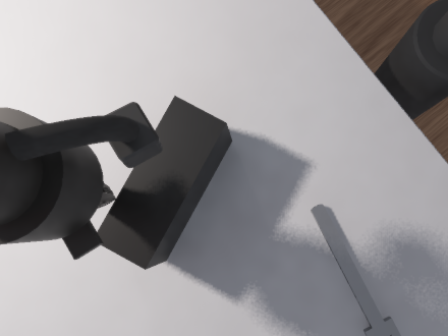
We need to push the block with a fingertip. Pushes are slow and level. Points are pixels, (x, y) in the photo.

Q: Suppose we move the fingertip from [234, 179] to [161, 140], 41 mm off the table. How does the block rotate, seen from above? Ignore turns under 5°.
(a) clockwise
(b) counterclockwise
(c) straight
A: b
